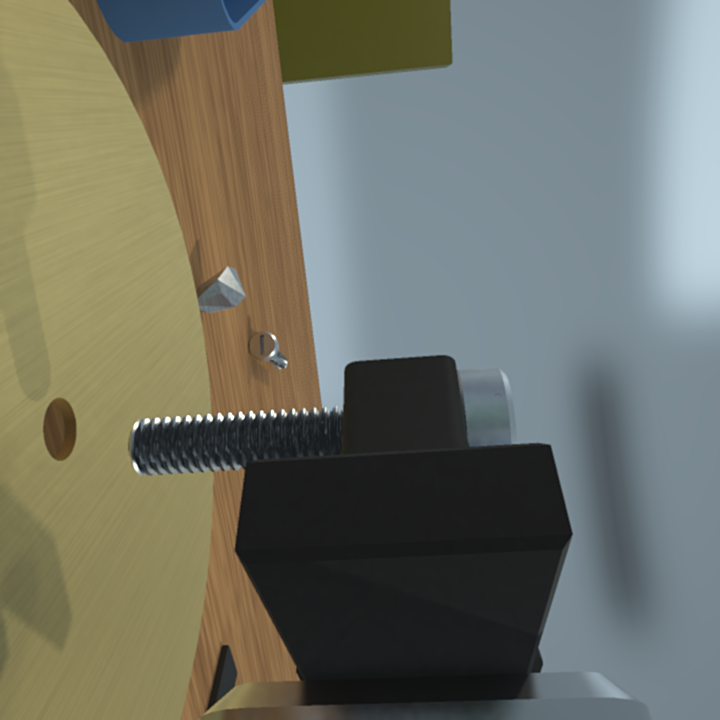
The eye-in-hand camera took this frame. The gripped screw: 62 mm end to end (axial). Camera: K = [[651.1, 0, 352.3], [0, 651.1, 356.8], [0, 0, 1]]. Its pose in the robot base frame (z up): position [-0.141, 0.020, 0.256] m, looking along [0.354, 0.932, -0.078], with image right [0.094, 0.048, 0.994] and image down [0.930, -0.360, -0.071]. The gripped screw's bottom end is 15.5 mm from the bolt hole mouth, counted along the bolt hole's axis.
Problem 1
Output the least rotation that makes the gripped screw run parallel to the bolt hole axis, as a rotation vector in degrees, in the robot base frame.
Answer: [0, 0, 0]
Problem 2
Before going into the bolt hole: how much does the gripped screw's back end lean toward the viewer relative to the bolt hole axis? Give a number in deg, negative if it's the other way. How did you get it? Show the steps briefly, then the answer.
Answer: If it were straight, the gripped screw would be seen about 67° from end-on
It's seen about 67° from end-on
Its back end leans 67 - 67 = 0°
Answer: 0
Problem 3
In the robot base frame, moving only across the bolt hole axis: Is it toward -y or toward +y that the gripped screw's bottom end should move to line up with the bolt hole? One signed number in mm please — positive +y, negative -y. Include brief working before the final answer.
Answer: Move toward the bottom of the picture ≈ -4.0 mm, along [0.89, -0.45, 0.00]
Move away from the viewer ≈ 2.8 mm, along [0.45, 0.89, 0.00]
y: -4.0 × -0.45 + 2.8 × 0.89 = 4.3 mm
Answer: 4.3
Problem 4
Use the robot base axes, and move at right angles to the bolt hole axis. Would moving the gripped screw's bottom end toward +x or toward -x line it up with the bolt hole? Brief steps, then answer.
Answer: Move toward the bottom of the picture ≈ -4.0 mm, along [0.89, -0.45, 0.00]
Move away from the viewer ≈ 2.8 mm, along [0.45, 0.89, 0.00]
x: -4.0 × 0.89 + 2.8 × 0.45 = -2.3 mm
Answer: -x
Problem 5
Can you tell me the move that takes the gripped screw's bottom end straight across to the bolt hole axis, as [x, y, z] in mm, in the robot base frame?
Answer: [-2.3, 4.3, 0.0]
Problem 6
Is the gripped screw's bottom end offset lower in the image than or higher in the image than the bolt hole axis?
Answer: Lower
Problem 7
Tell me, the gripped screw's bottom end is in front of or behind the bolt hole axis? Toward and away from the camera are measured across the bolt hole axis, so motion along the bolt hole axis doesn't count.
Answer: In front
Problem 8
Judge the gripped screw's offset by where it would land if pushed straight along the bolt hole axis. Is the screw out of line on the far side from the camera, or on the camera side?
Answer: On the camera side, 2.8 mm.
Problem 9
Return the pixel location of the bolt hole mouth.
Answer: x=60, y=429
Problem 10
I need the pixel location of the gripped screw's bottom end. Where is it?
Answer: x=139, y=447
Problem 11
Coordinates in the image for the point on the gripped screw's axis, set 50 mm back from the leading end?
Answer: x=433, y=429
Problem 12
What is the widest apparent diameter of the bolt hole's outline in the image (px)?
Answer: 63 px
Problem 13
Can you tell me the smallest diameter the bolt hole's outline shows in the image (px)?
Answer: 33 px
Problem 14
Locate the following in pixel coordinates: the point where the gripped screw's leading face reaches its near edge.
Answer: x=127, y=448
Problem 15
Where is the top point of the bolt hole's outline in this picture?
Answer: x=60, y=397
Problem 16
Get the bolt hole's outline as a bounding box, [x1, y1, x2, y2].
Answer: [43, 397, 76, 460]
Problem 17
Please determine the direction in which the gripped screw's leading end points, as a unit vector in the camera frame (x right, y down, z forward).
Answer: [-0.99, 0.07, 0.08]
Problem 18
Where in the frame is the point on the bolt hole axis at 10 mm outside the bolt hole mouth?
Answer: x=115, y=425
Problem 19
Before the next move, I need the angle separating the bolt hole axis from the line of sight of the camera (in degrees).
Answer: 61°
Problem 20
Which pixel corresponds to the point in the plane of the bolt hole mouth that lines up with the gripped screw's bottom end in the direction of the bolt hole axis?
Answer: x=52, y=452
